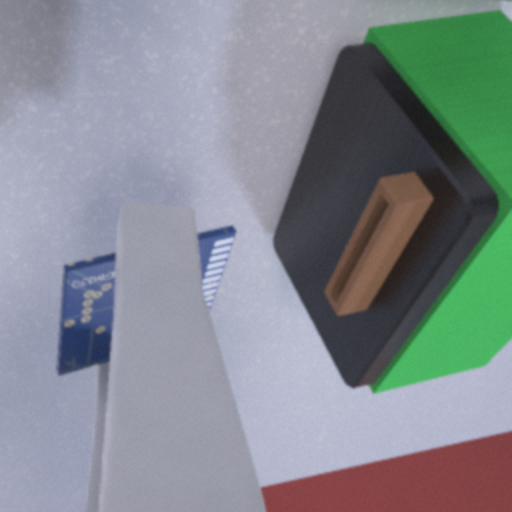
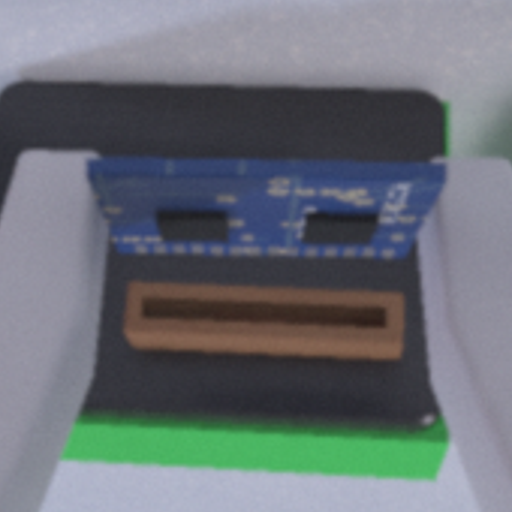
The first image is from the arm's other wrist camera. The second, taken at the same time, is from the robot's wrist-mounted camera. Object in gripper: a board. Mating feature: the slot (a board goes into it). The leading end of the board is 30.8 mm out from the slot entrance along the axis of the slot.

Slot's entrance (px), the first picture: x=356, y=253
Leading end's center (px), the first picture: x=216, y=284
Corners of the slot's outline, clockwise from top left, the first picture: x=380, y=192, x=388, y=204, x=335, y=304, x=329, y=293
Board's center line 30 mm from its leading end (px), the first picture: x=65, y=324
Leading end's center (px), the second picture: x=261, y=247
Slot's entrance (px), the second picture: x=262, y=312
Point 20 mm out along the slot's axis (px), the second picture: x=252, y=264
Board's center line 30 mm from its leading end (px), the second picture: x=265, y=171
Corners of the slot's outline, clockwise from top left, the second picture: x=142, y=296, x=386, y=306, x=386, y=328, x=140, y=318
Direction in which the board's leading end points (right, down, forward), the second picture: [0.02, 0.29, 0.96]
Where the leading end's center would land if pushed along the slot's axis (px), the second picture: x=275, y=325
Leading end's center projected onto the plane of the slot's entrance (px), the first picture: x=363, y=254
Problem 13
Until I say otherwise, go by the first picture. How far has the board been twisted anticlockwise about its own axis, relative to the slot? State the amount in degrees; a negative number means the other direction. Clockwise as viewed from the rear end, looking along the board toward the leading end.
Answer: 2.3
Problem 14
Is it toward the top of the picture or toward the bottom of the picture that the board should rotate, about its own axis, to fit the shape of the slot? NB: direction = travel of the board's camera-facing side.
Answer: Down
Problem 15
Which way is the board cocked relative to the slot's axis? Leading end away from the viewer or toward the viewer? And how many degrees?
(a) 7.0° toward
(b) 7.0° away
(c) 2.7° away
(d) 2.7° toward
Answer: b
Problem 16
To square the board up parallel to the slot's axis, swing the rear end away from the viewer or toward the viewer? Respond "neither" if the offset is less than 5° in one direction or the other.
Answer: Away
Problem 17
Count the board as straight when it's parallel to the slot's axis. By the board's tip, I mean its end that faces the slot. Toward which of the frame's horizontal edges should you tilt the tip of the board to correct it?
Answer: Toward the bottom edge
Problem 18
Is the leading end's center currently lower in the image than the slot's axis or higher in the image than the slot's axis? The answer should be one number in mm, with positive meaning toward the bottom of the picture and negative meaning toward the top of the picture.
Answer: 0
